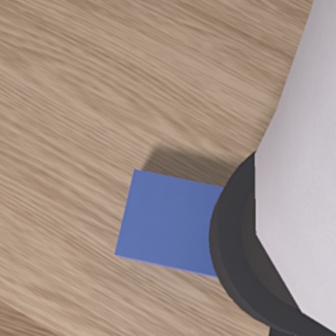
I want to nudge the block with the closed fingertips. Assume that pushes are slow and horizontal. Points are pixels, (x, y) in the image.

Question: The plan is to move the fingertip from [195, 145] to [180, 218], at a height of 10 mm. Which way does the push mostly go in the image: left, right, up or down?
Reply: down

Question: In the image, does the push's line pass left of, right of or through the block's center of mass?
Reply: Through it

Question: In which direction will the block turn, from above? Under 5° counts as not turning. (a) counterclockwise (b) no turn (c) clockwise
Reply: b
